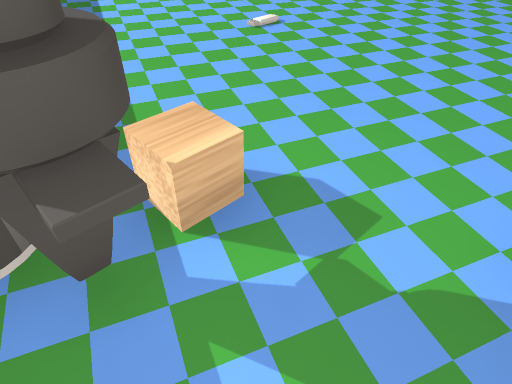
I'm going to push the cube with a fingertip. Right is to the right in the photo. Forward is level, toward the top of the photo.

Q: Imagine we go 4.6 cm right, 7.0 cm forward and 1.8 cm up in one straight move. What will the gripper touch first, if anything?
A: The cube
